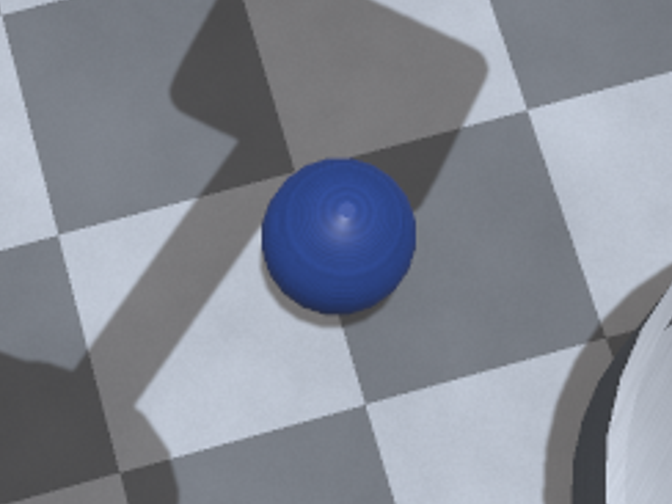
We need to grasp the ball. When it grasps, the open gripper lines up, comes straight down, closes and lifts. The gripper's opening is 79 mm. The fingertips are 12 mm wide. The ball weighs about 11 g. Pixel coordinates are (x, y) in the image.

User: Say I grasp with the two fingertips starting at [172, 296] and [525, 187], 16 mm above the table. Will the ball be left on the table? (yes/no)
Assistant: no
